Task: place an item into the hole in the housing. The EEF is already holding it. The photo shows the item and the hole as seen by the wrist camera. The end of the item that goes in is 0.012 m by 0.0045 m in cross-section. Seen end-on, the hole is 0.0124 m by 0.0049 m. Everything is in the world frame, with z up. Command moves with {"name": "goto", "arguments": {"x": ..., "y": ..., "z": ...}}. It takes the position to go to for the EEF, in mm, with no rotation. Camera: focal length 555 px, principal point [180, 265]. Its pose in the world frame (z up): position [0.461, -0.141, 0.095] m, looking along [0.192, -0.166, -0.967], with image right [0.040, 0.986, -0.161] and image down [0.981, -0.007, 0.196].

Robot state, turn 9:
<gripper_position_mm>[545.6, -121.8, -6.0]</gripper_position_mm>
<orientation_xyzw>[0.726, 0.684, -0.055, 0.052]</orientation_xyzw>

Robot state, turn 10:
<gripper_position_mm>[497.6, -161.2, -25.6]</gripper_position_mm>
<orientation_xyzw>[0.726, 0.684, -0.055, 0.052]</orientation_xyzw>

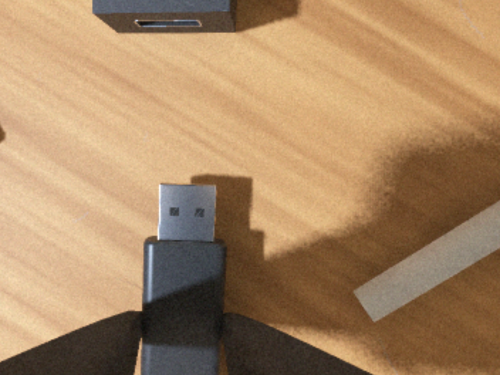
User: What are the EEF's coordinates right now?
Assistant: [497.6, -161.2, -25.6]
